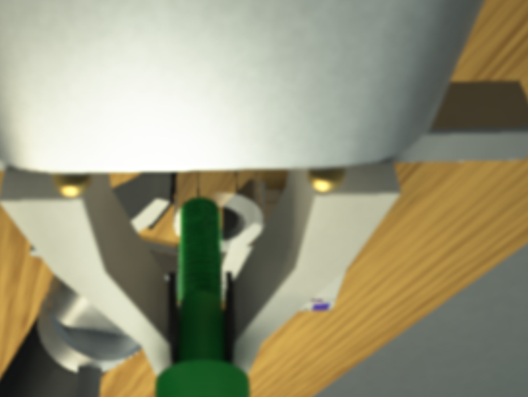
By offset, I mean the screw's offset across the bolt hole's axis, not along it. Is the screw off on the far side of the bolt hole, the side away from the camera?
No
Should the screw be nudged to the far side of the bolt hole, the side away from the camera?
Yes
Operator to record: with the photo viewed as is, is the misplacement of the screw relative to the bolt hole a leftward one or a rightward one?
Leftward
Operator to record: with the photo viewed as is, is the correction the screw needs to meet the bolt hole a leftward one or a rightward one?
Rightward
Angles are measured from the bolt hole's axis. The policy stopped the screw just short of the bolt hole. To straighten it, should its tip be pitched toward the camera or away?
Its tip should be pitched toward the camera.
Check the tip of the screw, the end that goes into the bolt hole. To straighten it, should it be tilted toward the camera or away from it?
Toward the camera
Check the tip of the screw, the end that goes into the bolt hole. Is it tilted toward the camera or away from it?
Away from it
